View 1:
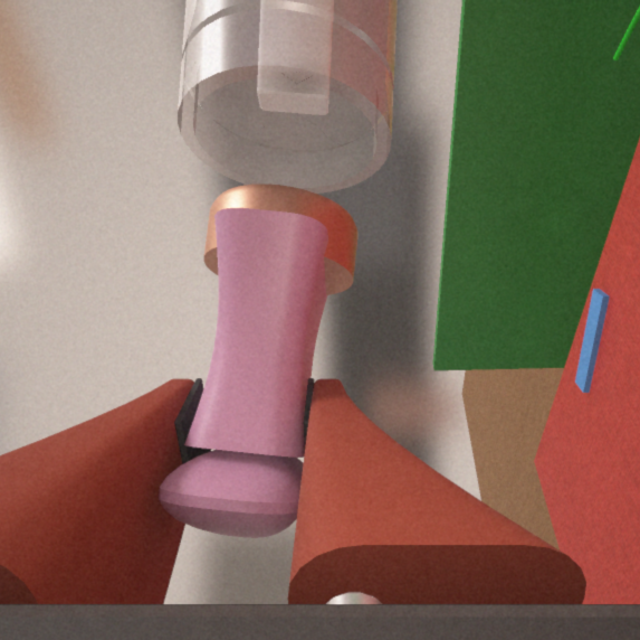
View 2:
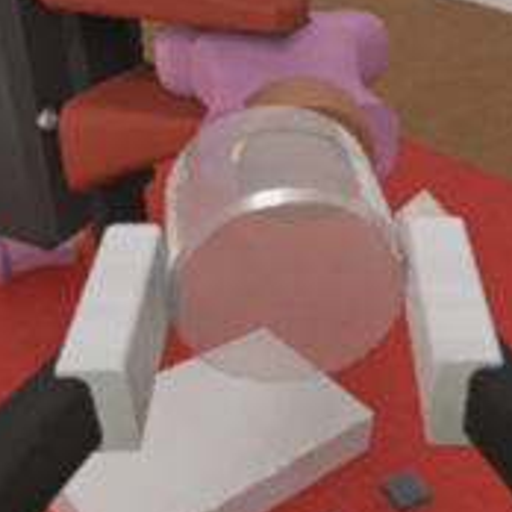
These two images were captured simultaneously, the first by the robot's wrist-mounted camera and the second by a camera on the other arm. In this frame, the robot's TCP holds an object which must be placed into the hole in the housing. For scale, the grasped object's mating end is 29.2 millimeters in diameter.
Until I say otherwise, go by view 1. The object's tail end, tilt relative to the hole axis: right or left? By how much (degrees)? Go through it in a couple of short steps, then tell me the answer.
Tip at (285, 220)
50 mm back along its center line: (255, 472)
If it were straight, that would be at (271, 473)
The difference has a component of 15.2 px left
At about 5.28 px/mm, that's 15.2 / 5.28 = 2.9 mm
Its tail end leans asin(2.9 / 50) = 3° that way, so its tip points right
Answer: Left, 3 degrees

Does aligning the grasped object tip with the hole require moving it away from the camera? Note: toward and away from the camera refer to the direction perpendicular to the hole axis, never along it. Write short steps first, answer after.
View 1: tip at (285, 220), hole at (286, 142)
View 2: tip at (305, 167), hole at (271, 201)
Let g be the gap along the axis, d the offset away from view 1's camera, and s the offset to the right in view 1
s ≈ 0.7 mm
In view 1 it looks 13.8 mm out along the axis: 0.86 g + 0.52 d = 13.8
In view 2 it looks 8.0 mm across the axis (right is positive): 1.0 d - 0.04 s = 8.0
Solving: g = 11.2 mm, d = 8.0 mm
Answer: No

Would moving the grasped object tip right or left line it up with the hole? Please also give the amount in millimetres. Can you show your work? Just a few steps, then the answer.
Tip at (285, 220), hole at (286, 142)
Gap along the axis ≈ 11.2 mm
Pushed straight in, it lands at (288, 166)
Its miss has a component of 3.8 px right
Scale that way ≈ 5.24 px/mm
Offset = 3.8 / 5.24 = 0.7 mm
Answer: Left, 0.7 mm
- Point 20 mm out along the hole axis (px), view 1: (280, 248)
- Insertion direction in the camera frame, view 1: [0.05, -1.00, 0.08]
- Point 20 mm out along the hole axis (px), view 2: (261, 150)
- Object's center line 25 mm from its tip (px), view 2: (288, 107)
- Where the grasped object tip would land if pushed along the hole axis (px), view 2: (314, 197)
